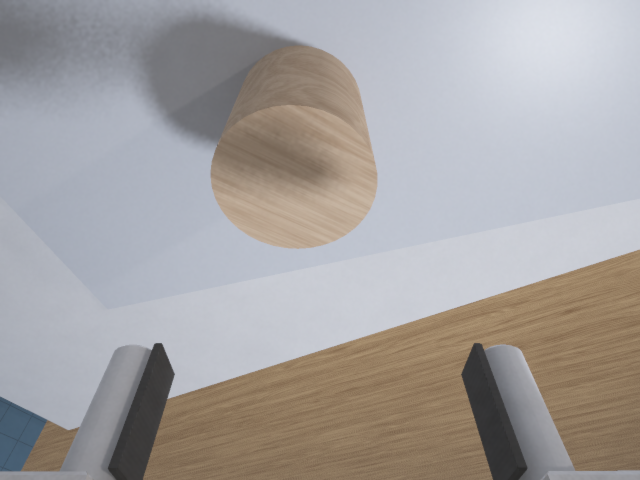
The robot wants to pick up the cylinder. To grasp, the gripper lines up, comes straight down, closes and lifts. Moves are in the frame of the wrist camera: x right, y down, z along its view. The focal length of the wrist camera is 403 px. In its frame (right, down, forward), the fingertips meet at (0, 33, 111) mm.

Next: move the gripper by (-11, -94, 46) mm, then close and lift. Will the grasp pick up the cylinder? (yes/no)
no

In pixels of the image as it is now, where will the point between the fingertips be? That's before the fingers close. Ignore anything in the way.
(289, 82)
